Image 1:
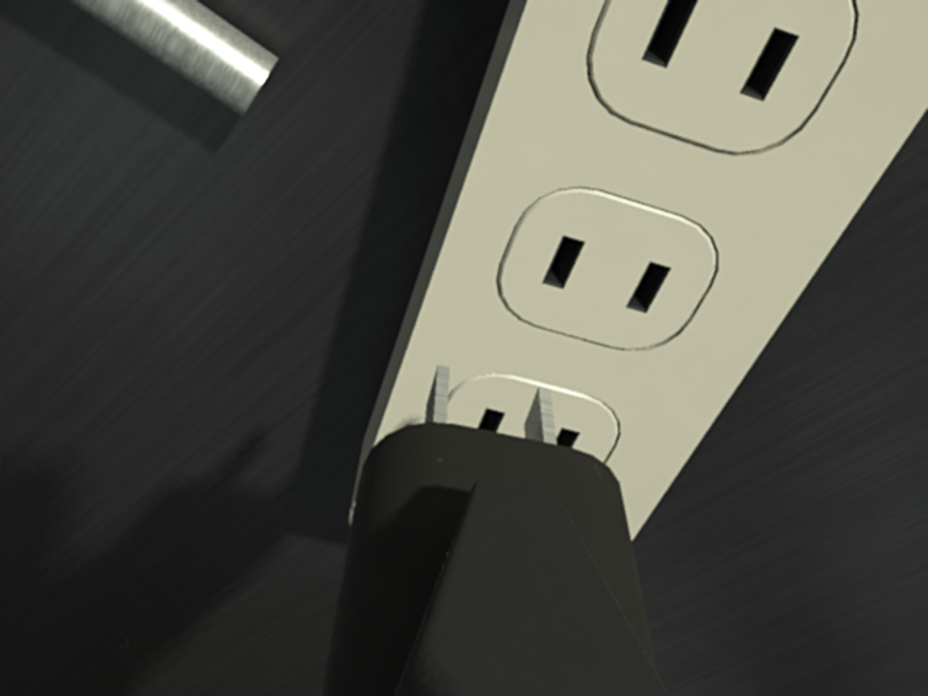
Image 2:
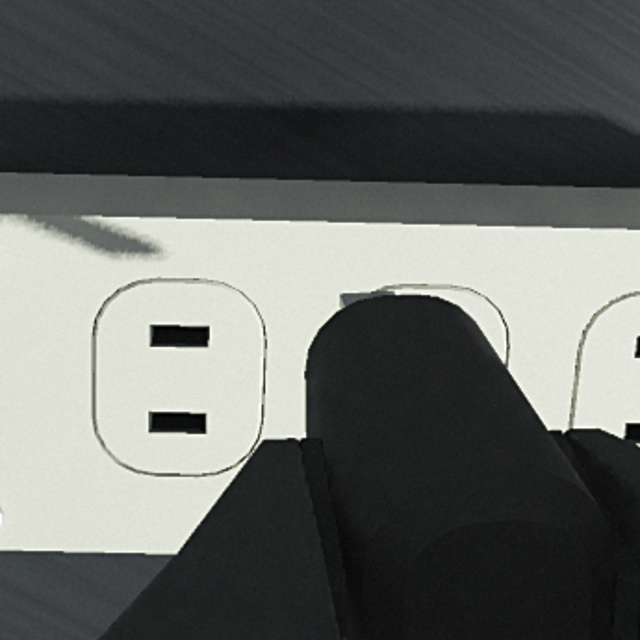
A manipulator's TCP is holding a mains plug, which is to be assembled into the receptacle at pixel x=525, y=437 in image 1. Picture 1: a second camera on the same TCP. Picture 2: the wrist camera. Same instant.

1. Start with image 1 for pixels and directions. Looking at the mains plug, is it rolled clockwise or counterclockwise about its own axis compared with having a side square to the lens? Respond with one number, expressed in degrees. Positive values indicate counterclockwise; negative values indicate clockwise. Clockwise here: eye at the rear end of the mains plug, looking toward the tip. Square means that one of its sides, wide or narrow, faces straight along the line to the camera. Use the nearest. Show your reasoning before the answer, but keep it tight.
Across its tip, its midline runs from (432, 383) to (542, 406)
Square to the camera, that would run from (430, 395) to (545, 394)
So it's rolled about 15° clockwise
=> -15

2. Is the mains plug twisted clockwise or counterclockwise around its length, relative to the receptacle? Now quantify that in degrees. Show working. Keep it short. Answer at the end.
Across its tip, its midline runs from (432, 383) to (542, 406)
Matched to the receptacle, that would run from (433, 380) to (541, 408)
So it's rolled about 4° counterclockwise
=> counterclockwise, 4 degrees

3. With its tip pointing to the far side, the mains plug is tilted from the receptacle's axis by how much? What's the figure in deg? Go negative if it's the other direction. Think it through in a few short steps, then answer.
If it were straight, the mains plug would be seen about 40° from end-on
It's seen about 37° from end-on
Its rear end leans 40 - 37 = 3° to the near side, so its tip points to the far side
=> +3

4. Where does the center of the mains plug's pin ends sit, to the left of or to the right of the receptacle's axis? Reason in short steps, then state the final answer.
Tip at (487, 394), receptacle at (525, 437)
Gap along the axis ≈ 19.4 mm
Pushed straight in, it lands at (489, 307)
Its miss has a component of 33.7 px left
Scale that way ≈ 6.57 px/mm
Offset = 33.7 / 6.57 = 5.1 mm
=> left

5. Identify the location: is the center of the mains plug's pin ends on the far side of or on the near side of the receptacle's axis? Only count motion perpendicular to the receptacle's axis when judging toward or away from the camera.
near side
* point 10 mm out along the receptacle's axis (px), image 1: (526, 483)
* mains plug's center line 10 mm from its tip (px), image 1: (488, 448)
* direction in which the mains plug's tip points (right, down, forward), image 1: [0.02, -0.56, 0.83]
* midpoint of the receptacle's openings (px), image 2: (178, 379)
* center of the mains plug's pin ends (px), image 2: (366, 347)
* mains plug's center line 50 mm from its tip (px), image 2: (473, 603)
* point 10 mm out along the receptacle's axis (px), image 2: (176, 413)
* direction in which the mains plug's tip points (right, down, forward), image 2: [-0.05, -0.28, 0.96]
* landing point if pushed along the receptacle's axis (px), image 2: (349, 289)
